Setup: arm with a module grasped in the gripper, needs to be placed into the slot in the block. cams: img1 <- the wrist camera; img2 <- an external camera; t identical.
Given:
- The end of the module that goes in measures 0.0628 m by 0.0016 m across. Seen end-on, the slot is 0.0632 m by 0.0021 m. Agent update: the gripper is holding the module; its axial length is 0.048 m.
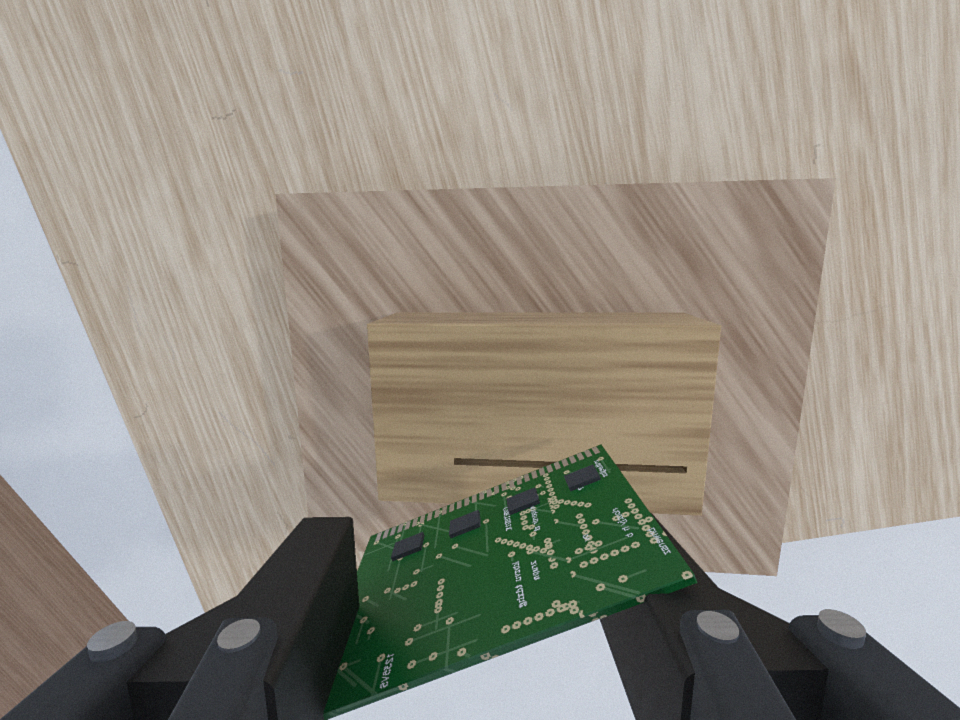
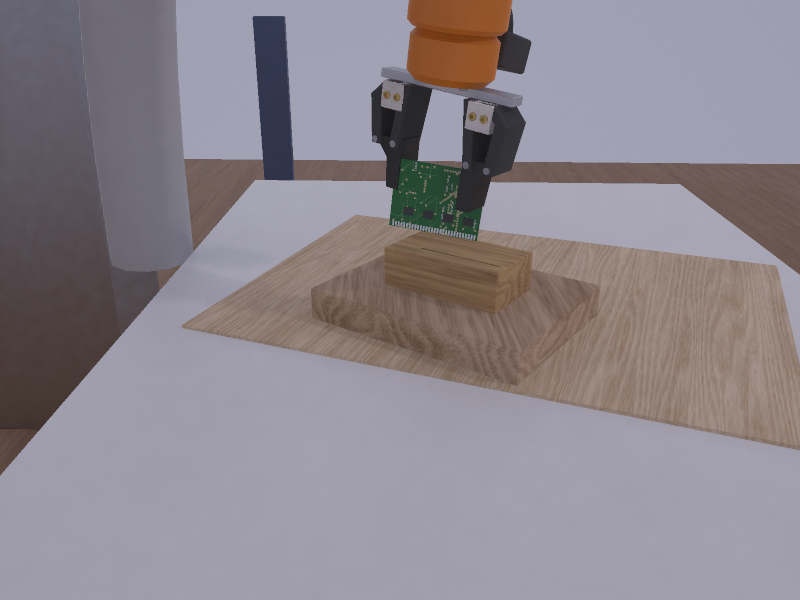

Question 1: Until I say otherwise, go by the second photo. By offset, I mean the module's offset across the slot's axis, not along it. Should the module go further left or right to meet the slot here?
right
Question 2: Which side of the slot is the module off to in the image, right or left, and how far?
Left, 19.1 mm
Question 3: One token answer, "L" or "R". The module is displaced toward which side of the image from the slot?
L
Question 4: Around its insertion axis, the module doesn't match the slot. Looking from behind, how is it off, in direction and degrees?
Counter-clockwise by 23°
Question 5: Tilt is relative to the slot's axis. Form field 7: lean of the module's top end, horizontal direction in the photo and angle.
Right, 6°
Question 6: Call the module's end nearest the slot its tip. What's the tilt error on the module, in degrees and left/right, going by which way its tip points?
6° left
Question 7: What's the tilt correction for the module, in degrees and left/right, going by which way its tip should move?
6° right
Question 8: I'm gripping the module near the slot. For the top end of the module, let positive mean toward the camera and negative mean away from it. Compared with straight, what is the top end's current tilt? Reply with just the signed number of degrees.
3
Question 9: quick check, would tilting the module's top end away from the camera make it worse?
no
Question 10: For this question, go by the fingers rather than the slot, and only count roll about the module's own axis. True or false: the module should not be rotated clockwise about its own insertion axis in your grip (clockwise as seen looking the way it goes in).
False
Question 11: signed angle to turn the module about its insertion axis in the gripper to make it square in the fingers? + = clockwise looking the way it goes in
+23°
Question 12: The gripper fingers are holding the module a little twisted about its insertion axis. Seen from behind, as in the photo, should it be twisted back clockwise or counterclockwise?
Clockwise
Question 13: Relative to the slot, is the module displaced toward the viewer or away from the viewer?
Away from the viewer
